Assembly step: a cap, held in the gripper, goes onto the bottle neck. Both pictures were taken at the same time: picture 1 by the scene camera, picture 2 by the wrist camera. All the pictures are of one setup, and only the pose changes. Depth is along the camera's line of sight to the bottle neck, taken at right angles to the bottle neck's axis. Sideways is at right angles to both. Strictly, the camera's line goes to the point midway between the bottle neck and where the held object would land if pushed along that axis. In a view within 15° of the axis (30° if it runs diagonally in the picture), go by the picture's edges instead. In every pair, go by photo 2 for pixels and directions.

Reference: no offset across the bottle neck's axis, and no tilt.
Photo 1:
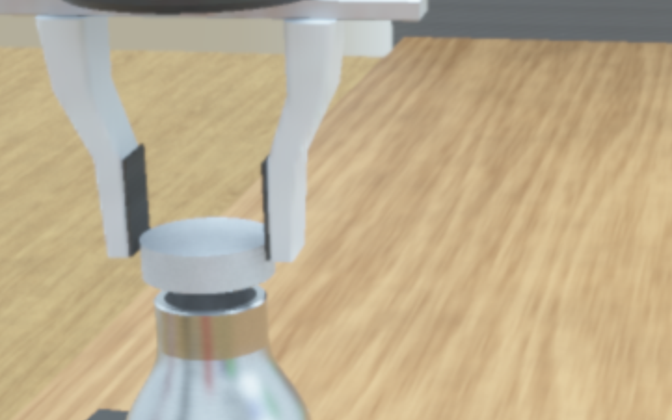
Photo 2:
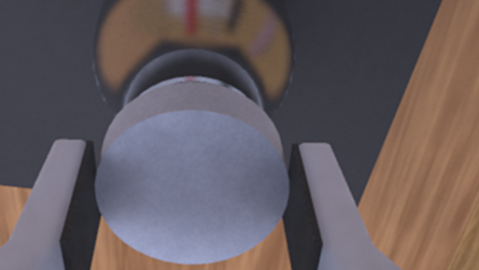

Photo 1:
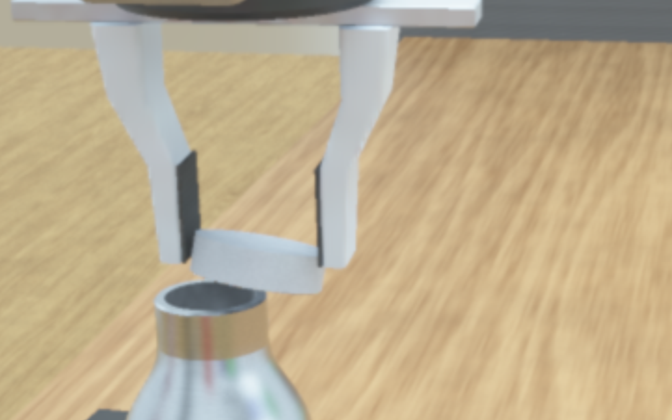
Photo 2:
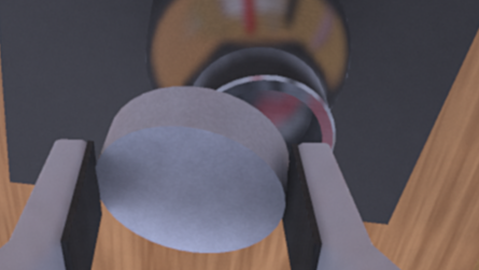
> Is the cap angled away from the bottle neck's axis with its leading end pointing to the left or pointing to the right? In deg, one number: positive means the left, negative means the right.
-10.6
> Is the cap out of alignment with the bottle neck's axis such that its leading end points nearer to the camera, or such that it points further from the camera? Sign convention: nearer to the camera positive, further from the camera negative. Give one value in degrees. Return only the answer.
11.1
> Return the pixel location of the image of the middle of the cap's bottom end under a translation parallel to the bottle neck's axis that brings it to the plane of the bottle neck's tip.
(197, 144)
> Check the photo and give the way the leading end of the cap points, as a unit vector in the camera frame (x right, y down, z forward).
[0.16, -0.77, 0.62]

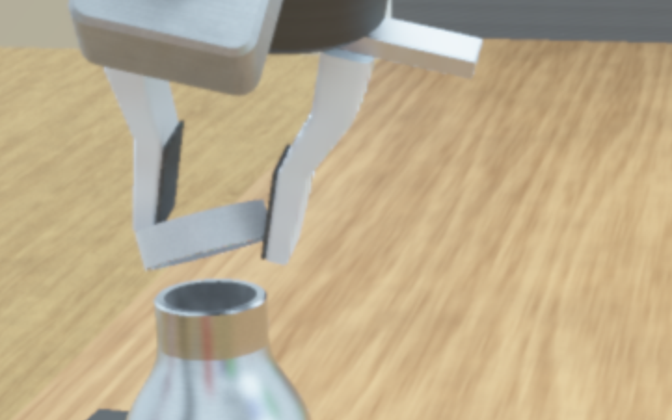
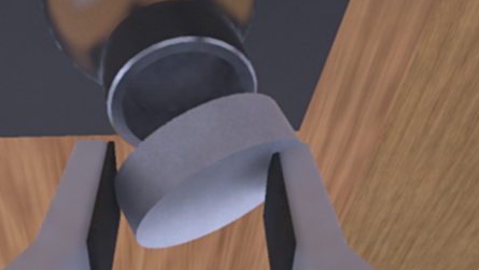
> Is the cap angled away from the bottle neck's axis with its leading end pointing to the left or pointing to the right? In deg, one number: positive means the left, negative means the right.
12.4
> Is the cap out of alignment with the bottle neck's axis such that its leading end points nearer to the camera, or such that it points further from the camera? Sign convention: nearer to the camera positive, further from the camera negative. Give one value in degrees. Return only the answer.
19.6
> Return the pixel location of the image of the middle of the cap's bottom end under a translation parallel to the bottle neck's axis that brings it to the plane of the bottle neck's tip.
(185, 116)
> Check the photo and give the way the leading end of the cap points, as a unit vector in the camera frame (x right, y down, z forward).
[-0.46, -0.83, 0.31]

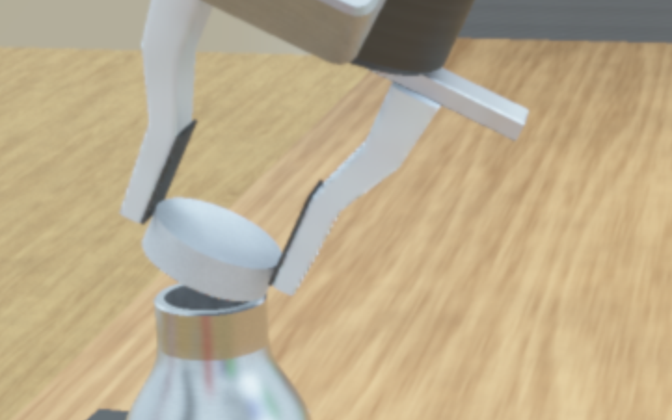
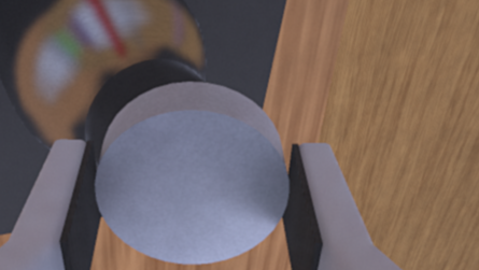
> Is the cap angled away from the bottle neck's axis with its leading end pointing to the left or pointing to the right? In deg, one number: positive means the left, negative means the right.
-21.4
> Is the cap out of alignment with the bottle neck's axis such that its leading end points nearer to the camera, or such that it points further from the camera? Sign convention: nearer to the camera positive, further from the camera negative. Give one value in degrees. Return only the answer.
-14.2
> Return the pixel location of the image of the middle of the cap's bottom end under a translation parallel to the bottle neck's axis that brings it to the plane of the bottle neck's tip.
(173, 139)
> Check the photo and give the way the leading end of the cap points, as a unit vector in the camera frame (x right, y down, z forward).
[-0.01, -0.63, 0.78]

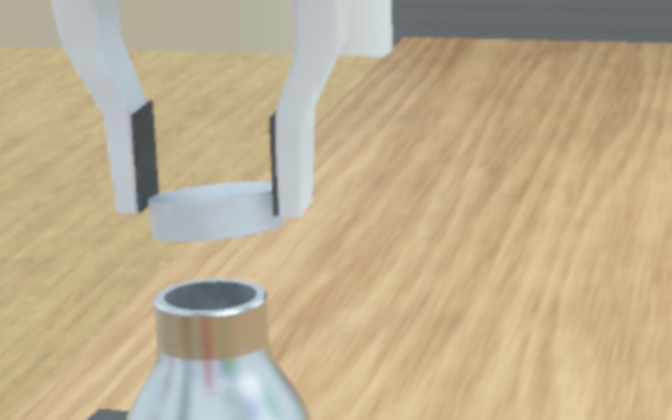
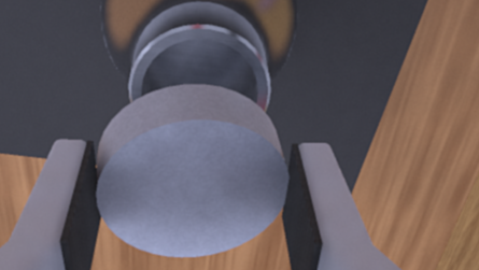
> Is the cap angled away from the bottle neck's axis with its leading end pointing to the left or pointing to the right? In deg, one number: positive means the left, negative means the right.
5.7
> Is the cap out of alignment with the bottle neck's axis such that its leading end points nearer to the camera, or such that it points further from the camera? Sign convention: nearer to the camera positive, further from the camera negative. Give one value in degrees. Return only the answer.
7.2
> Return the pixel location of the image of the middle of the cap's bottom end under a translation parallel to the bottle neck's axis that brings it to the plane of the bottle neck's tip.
(190, 115)
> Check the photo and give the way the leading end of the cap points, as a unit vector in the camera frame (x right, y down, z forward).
[-0.10, -0.72, 0.68]

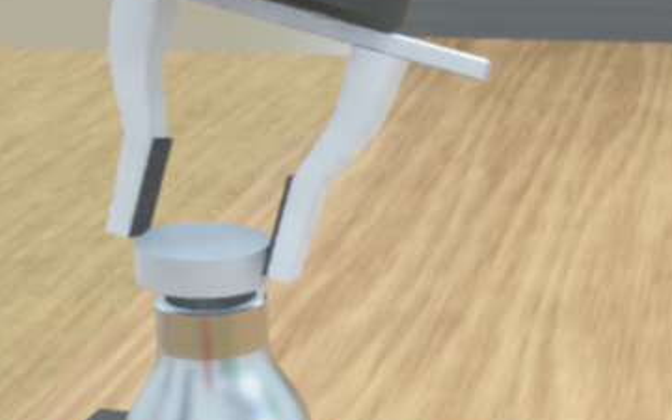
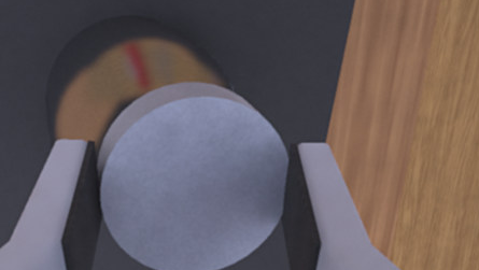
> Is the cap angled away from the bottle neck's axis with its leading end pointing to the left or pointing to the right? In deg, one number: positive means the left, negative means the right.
-2.5
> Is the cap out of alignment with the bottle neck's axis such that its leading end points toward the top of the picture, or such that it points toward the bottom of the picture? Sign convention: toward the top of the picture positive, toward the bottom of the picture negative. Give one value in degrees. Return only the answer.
0.9
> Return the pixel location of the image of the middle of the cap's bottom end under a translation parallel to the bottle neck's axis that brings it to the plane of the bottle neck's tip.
(179, 158)
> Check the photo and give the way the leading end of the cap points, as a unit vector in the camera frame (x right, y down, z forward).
[-0.22, -0.44, 0.87]
